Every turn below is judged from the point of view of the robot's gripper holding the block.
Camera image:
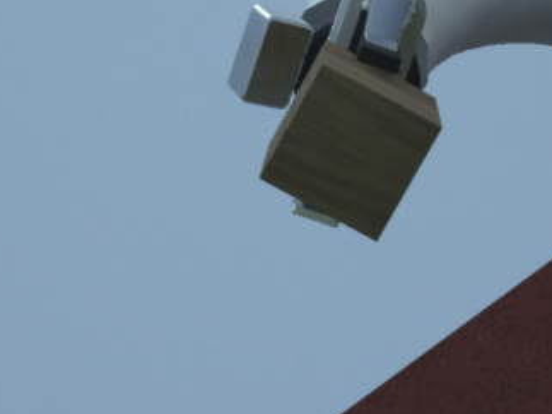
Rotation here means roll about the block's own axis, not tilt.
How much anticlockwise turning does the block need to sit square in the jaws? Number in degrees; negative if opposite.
-10
